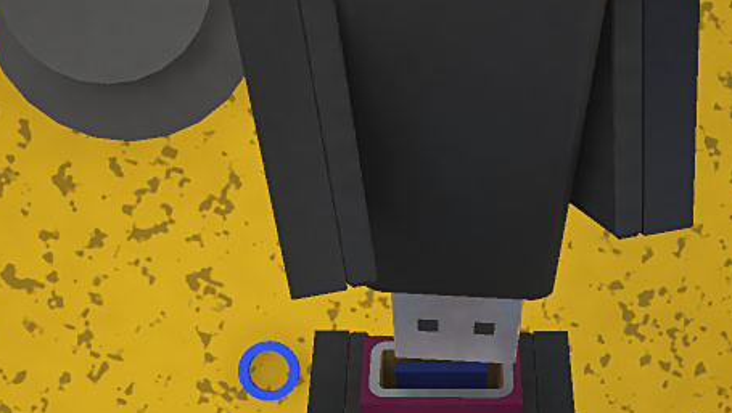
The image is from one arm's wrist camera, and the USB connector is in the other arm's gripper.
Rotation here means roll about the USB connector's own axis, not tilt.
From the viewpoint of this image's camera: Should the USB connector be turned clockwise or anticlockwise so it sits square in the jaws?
Anticlockwise
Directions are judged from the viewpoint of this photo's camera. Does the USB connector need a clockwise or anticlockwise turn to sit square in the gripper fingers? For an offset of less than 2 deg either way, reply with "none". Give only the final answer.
Anticlockwise
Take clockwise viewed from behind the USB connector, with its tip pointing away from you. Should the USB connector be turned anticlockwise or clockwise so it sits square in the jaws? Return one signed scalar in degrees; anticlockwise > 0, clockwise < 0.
18
